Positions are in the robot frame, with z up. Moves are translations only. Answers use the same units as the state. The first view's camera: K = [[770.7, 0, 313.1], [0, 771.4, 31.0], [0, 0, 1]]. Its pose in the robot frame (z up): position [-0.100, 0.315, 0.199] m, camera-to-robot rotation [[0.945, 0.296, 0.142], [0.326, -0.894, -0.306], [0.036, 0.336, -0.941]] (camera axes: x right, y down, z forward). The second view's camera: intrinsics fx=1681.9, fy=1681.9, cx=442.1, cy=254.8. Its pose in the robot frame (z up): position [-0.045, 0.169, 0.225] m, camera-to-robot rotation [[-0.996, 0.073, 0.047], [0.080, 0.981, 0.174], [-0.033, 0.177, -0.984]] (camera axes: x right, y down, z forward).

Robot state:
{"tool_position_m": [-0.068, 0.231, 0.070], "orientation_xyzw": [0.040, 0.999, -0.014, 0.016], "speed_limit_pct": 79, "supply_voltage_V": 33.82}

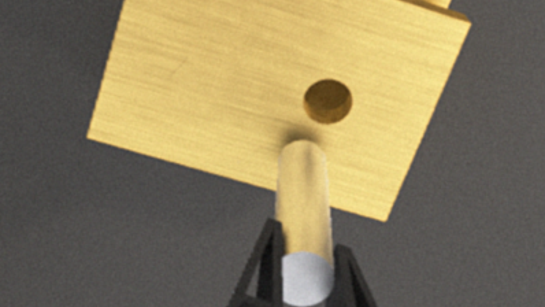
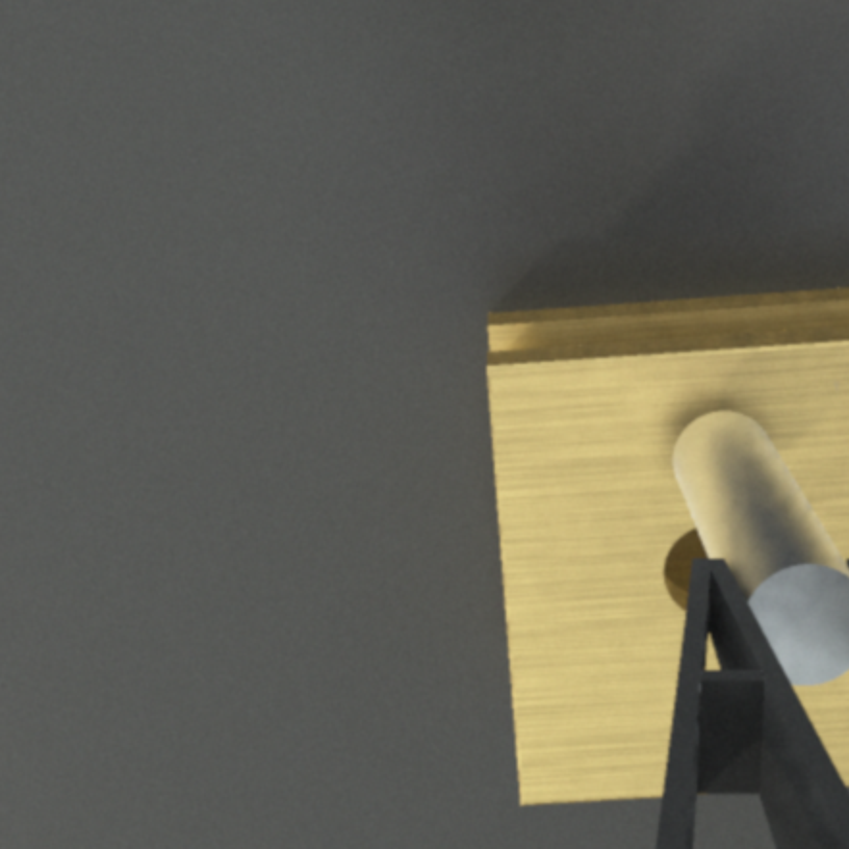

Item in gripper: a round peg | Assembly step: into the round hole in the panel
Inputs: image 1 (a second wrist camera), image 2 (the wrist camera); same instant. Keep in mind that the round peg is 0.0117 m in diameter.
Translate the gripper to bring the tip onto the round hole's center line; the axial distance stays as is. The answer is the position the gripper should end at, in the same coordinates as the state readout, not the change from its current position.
[-0.067, 0.246, 0.070]
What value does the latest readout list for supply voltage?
33.82 V
